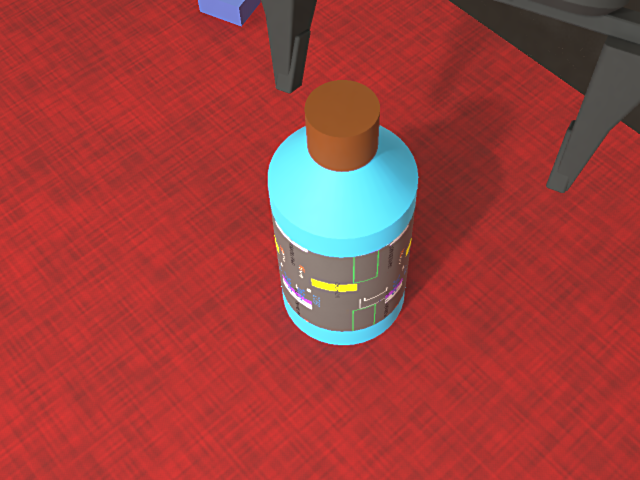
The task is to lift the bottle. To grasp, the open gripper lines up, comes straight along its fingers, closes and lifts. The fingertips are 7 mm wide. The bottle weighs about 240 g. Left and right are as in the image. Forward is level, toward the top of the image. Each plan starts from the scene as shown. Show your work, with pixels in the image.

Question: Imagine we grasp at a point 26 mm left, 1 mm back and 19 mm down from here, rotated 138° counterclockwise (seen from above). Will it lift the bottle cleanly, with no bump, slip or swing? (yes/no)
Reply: Open fingertips: (300, 80) and (397, 273)
Their height above the table: 116 mm
Way in: clear.
The fingers overlap it by 26 mm from their tips.
Width at the pads: 28 mm
Once gripped, the pads press on it about 30° from head-on.
Weight: about 240 g
Center of mass: (343, 228)
The pads can hold that.
Answer: yes

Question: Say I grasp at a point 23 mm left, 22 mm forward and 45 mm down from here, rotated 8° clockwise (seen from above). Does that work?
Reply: Open fingertips: (259, 112) and (454, 216)
Their height above the table: 90 mm
Way in: clear.
The fingers overlap it by 22 mm from their tips.
Width at the pads: 58 mm
Once gripped, the pads press on it about 20° from head-on.
Weight: about 240 g
Center of mass: (343, 228)
The pads can hold that.
Answer: Yes

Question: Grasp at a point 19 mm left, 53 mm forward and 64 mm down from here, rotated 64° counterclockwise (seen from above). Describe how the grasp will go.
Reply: Open fingertips: (273, 188) and (440, 83)
Their height above the table: 71 mm
Way in: a finger hits the bottle at (276, 188).
Answer: A finger hits the bottle on the way in.

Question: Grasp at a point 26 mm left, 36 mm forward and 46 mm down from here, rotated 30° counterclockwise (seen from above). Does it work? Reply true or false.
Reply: Open fingertips: (230, 145) and (458, 132)
Their height above the table: 89 mm
Way in: clear.
The fingers overlap it by 12 mm from their tips.
They meet a corner or a slope.
That's too steep for friction to hold.
Answer: false

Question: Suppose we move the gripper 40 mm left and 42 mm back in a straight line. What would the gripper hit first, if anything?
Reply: Path of the gripper's tip: (416, 133) to (308, 232)
Height above the table: 135 mm to 135 mm
Nothing is in the way.
Answer: Nothing

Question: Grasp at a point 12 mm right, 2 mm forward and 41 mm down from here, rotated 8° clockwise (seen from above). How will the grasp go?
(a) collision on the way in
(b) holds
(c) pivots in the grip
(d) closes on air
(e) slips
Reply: Open fingertips: (337, 141) and (549, 252)
Their height above the table: 94 mm
Way in: a finger hits the bottle at (337, 119).
Answer: a

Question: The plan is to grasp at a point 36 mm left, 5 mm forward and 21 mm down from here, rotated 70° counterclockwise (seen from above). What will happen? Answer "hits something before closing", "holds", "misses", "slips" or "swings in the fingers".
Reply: Open fingertips: (223, 234) and (409, 92)
Their height above the table: 114 mm
Way in: clear.
The fingers overlap it by 27 mm from their tips.
Width at the pads: 30 mm
Once gripped, the pads press on it about 30° from head-on.
Weight: about 240 g
Center of mass: (343, 228)
The pads can hold that.
Answer: holds

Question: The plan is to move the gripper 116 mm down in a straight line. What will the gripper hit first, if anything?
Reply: Path of the gripper's tip: (416, 133) to (400, 287)
Height above the table: 135 mm to 19 mm
After 27 mm, a finger hits the bottle at (304, 130).
Answer: The bottle
